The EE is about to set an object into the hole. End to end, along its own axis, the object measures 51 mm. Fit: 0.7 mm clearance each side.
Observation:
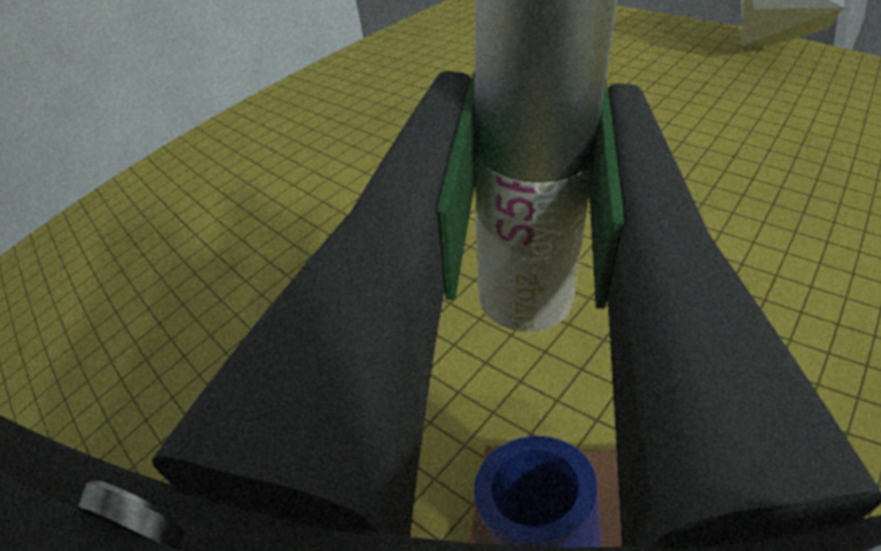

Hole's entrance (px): (534, 487)
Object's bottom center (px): (526, 295)
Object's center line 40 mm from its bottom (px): (542, 48)
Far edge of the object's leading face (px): (519, 260)
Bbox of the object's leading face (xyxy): [478, 260, 573, 333]
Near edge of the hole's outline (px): (543, 525)
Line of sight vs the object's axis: 40 degrees
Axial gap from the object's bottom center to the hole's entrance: 35 mm
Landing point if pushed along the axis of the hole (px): (546, 416)
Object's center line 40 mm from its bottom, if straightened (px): (489, 39)

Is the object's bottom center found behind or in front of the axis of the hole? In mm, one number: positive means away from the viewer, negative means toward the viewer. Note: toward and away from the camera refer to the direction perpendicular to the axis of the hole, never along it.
15

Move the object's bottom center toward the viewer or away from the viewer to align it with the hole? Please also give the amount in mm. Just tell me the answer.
Toward, 15 mm

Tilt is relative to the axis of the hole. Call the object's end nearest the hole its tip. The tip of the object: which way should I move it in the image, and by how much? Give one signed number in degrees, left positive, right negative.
-7°

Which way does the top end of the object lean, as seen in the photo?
Right

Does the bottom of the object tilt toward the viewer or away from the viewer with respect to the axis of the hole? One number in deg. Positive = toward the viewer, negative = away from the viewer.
-5

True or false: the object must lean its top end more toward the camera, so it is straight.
False
